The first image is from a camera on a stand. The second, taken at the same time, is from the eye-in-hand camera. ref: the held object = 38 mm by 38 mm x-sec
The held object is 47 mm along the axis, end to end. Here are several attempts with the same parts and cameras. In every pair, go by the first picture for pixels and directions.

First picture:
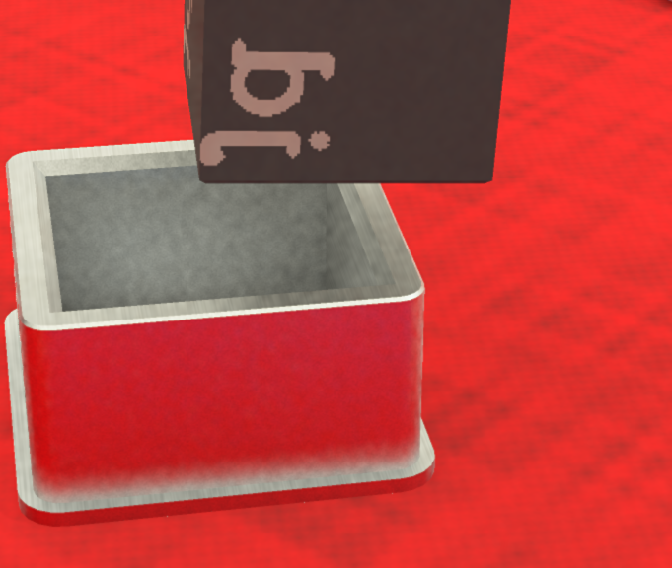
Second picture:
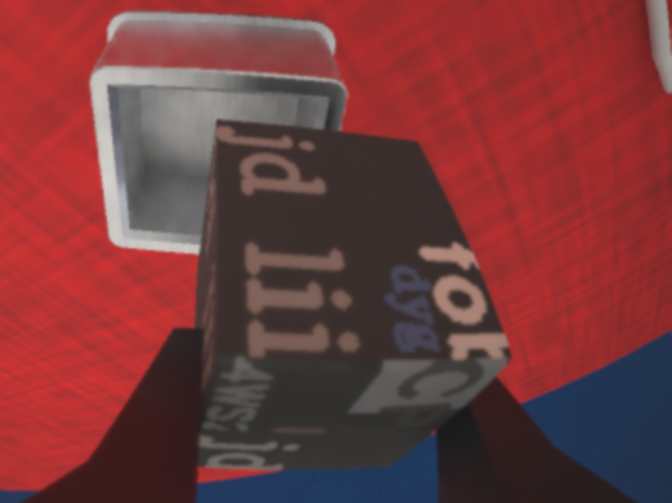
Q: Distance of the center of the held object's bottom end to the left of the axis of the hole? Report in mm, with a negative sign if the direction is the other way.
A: -17.3
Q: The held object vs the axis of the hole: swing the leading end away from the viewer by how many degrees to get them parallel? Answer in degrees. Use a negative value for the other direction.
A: 0
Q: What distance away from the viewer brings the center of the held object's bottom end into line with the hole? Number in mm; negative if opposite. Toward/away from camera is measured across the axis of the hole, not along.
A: -5.7
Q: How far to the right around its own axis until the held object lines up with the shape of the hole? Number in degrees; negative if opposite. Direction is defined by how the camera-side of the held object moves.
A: 3
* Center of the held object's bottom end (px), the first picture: (330, 125)
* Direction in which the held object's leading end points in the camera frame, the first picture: [-0.07, 0.88, 0.48]

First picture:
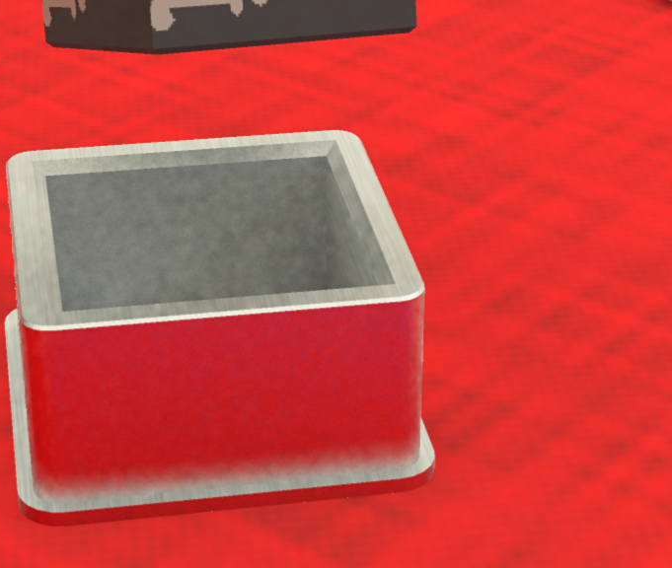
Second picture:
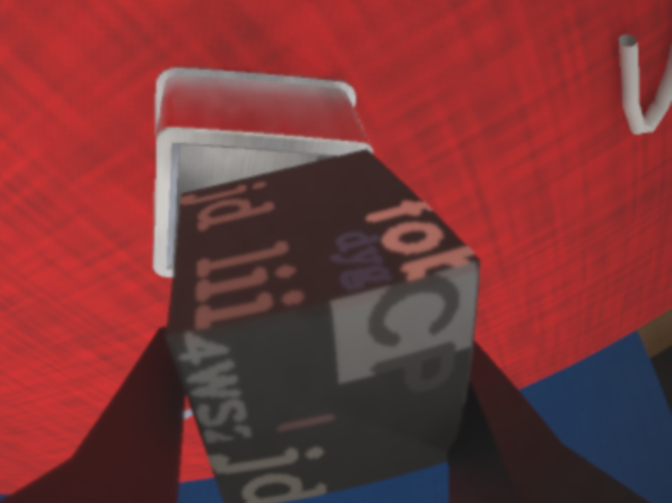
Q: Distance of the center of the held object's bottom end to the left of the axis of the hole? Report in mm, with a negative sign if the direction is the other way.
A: -3.7
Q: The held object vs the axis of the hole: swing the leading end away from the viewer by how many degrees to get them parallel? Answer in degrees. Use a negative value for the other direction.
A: 19
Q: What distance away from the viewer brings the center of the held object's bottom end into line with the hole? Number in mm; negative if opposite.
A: -11.7
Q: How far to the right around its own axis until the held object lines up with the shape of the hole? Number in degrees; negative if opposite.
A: -19
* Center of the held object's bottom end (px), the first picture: (226, 40)
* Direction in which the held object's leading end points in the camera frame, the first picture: [0.06, 0.98, 0.17]
